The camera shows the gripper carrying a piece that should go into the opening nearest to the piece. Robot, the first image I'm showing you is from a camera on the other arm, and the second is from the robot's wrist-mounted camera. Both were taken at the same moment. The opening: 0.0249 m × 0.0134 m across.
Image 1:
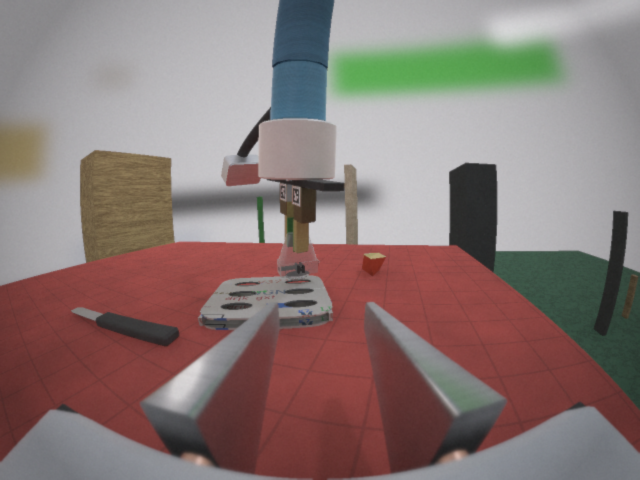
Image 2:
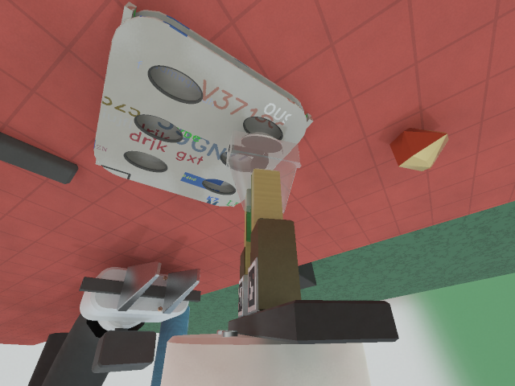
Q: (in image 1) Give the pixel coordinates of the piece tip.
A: [297, 279]
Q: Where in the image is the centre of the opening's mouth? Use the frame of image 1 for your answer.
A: [297, 281]
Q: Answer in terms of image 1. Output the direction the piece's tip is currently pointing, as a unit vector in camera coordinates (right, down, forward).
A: [-0.03, 0.95, 0.30]
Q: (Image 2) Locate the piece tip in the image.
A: [262, 136]
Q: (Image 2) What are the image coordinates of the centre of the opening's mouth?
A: [263, 130]
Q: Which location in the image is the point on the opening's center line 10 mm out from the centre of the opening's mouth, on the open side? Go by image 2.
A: [265, 141]
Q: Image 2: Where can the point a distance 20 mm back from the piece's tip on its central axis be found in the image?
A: [262, 163]
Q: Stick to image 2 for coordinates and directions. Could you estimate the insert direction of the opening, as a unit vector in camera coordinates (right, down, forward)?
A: [-0.07, -0.77, 0.63]
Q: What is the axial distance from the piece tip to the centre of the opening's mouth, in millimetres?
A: 3 mm
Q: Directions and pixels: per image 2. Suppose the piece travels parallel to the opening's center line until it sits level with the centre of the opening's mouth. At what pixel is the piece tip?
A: [261, 133]
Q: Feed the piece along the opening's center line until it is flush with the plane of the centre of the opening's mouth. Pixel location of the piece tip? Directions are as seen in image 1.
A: [297, 282]
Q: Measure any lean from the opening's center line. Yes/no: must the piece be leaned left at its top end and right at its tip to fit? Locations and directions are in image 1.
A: yes
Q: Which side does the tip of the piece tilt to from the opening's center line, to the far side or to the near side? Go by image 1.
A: Far side
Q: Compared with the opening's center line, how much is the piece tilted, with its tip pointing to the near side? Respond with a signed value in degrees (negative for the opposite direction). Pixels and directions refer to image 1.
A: -10
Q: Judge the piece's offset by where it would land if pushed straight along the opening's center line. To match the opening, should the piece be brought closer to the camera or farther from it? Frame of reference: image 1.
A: Farther
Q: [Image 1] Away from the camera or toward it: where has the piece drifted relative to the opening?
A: Toward it
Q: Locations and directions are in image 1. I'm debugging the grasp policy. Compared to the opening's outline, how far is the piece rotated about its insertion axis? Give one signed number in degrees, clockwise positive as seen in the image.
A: -16°
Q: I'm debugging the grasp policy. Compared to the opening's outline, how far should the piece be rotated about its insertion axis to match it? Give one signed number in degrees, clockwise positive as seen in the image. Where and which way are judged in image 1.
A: 16°
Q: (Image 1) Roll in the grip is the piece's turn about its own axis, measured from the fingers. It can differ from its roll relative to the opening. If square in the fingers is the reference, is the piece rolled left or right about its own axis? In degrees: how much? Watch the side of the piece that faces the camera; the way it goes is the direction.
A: Left, 7°
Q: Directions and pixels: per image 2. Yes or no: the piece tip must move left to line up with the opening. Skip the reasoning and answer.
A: No
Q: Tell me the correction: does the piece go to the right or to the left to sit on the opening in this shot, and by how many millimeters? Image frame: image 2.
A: To the right, 1 millimeter
